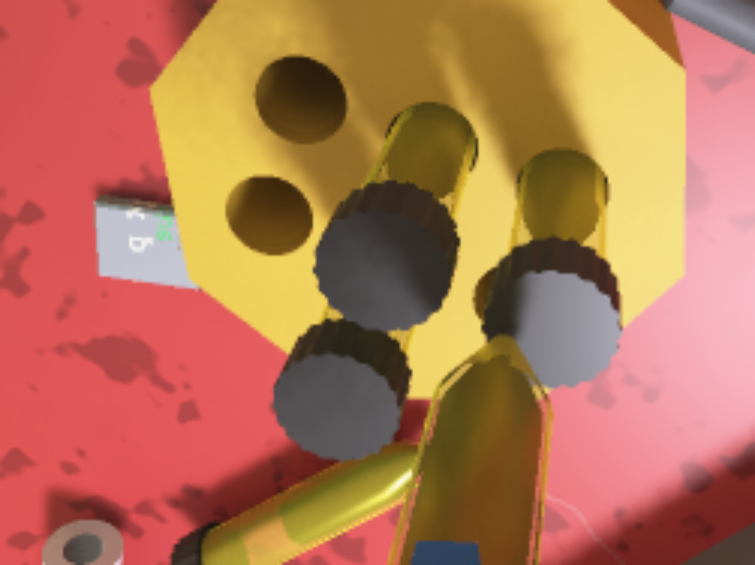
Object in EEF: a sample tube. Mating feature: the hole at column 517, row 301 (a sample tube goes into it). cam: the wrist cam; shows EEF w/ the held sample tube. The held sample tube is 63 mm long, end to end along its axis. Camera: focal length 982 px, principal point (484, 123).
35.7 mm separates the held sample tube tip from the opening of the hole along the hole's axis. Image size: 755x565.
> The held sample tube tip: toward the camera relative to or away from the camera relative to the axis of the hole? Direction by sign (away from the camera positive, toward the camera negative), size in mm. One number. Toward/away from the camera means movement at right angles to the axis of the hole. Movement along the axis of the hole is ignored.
-17
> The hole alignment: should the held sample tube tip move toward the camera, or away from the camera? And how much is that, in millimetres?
away, 17 mm
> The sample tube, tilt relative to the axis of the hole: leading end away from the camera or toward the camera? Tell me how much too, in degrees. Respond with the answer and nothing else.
toward, 2 degrees
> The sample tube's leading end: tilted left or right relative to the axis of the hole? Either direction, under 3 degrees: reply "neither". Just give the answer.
neither
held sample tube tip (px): (503, 346)
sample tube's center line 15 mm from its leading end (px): (486, 439)
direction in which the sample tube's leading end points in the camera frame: [0.13, -0.39, 0.91]
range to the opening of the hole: 15.0 cm
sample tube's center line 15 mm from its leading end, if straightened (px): (490, 436)
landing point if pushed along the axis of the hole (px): (525, 202)
